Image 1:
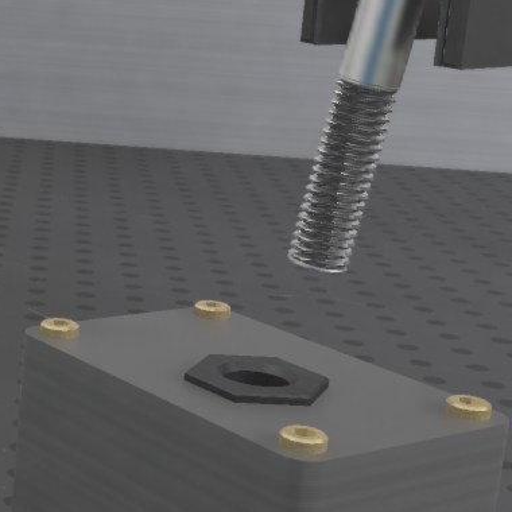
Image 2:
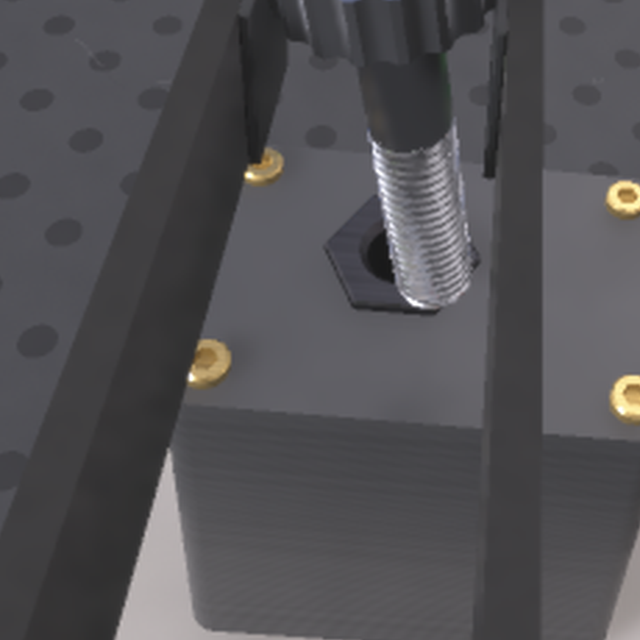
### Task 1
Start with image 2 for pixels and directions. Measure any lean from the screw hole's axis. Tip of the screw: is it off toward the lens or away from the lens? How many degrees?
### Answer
Away from the lens, 4°
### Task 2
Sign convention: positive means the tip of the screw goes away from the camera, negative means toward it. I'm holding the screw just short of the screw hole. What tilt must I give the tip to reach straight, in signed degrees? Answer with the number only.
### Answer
-4
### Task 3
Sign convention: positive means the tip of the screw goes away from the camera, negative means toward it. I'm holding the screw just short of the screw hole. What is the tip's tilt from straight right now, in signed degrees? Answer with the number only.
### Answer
4
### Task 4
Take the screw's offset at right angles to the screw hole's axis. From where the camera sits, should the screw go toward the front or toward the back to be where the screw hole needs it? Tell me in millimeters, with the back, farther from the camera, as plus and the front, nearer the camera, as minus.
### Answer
+16.3 mm
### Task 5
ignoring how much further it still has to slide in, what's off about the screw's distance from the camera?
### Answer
it's too close
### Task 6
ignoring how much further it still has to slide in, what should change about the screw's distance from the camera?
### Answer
make it farther
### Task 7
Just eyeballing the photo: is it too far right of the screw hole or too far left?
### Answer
It's too far right.
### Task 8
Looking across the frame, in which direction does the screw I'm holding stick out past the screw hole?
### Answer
To the right.
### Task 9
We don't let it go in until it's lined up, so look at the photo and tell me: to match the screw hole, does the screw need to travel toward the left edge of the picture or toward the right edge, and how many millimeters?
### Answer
Toward the left edge, 4.6 mm
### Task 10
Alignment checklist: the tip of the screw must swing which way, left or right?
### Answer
left
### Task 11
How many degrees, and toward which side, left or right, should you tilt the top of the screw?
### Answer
8 degrees, right
